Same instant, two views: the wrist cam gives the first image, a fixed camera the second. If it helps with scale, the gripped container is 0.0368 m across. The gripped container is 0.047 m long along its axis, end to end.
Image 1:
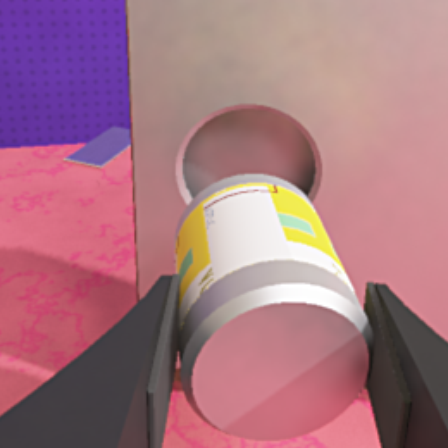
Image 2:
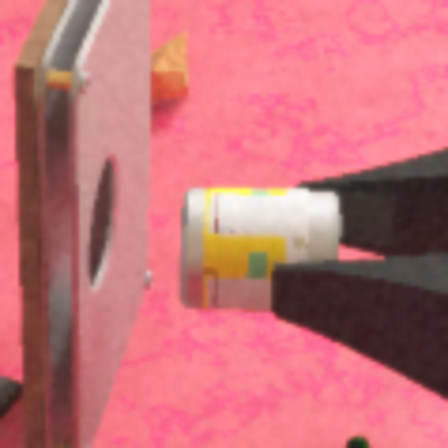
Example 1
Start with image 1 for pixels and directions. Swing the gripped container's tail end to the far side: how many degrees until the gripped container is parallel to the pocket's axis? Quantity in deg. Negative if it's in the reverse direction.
0
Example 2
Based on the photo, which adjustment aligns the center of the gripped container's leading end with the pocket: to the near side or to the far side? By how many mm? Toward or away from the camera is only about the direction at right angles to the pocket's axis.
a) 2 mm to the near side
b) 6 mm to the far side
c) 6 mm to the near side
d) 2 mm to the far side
c
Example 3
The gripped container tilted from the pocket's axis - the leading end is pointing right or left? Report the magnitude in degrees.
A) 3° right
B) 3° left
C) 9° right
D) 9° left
D
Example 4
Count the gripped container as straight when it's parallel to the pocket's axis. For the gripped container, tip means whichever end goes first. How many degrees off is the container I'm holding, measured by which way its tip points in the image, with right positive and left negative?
-9°
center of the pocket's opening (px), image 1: (248, 172)
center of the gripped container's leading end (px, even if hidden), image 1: (246, 234)
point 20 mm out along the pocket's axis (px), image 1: (247, 208)
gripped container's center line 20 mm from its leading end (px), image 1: (259, 283)
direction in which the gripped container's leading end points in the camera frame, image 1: [-0.13, -0.36, 0.93]
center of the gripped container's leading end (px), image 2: (181, 248)
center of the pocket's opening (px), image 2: (104, 223)
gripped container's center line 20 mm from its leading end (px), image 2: (248, 250)
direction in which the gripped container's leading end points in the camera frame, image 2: [-0.99, -0.03, 0.11]
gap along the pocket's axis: 24 mm
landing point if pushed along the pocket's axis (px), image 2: (104, 237)
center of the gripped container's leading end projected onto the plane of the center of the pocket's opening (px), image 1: (247, 189)
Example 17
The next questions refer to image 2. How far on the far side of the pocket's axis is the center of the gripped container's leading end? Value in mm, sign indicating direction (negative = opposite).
3
